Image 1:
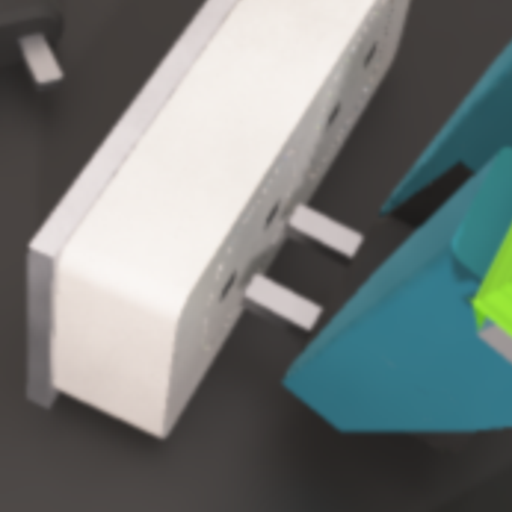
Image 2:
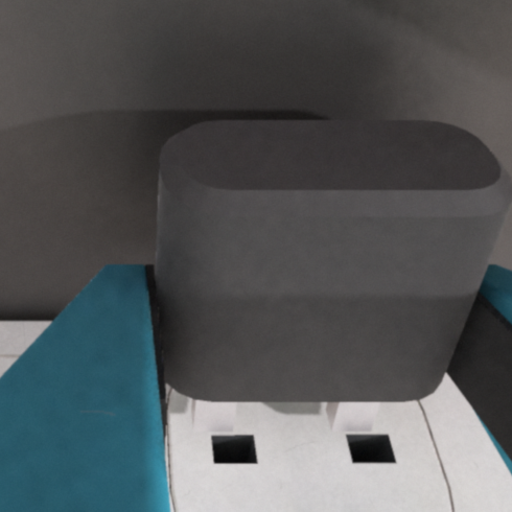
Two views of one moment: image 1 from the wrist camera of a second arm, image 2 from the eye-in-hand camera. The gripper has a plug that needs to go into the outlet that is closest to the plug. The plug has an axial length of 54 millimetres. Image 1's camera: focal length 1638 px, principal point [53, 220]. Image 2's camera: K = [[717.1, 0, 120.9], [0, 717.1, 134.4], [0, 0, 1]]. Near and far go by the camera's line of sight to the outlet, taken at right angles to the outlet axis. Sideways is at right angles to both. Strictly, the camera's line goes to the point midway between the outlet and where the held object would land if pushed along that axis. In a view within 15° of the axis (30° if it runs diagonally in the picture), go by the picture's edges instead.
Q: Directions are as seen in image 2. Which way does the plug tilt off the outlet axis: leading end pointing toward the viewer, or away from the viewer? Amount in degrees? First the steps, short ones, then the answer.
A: If it were straight, the plug would be seen about 29° from end-on
It's seen about 36° from end-on
Its back end leans 36 - 29 = 7° away from the viewer, so its leading end points toward the viewer
=> toward, 7 degrees

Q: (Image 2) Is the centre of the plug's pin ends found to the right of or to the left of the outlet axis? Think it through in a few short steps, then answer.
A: Leading end at [279, 422], outlet at [302, 448]
Gap along the axis ≈ 2.8 mm
Pushed straight in, it lands at [277, 430]
Its miss has a component of 29.8 px to the left
Scale that way ≈ 6.54 px/mm
Offset = 29.8 / 6.54 = 4.6 mm
=> left

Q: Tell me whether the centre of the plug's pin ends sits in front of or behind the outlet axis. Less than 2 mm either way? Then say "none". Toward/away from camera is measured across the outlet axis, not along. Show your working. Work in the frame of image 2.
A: Image 2: leading end at [279, 422], outlet at [302, 448]
Image 1: leading end at [268, 252], outlet at [250, 249]
Let g be the gap along the axis, d the offset away from image 2's camera, and s the offset to the right in image 2
s ≈ -4.6 mm
In image 2 it looks 2.3 mm out along the axis: 0.47 g + 0.88 d + 0.03 s = 2.3
In image 1 it looks 3.6 mm out along the axis: 0.98 g + 0.08 d - 0.16 s = 3.6
Solving: g = 2.8 mm, d = 1.3 mm
=> none

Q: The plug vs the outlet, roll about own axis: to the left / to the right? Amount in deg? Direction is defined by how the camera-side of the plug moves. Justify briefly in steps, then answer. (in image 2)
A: Across its leading end, its midline runs from [192, 422] to [366, 422]
Matched to the outlet, that would run from [192, 422] to [366, 422]
So it's rolled about 0°
=> 0 degrees

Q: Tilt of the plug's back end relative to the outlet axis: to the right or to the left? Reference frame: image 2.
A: left

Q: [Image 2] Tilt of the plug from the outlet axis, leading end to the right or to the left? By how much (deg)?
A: right, 3 degrees
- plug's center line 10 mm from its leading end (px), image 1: [310, 274]
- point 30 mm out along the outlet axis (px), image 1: [384, 307]
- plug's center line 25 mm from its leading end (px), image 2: [301, 316]
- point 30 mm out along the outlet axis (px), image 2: [337, 345]
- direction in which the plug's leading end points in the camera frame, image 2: [0.00, 0.83, 0.56]
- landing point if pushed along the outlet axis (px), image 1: [256, 247]

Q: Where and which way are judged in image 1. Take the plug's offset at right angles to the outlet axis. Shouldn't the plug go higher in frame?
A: No

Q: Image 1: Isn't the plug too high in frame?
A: Yes
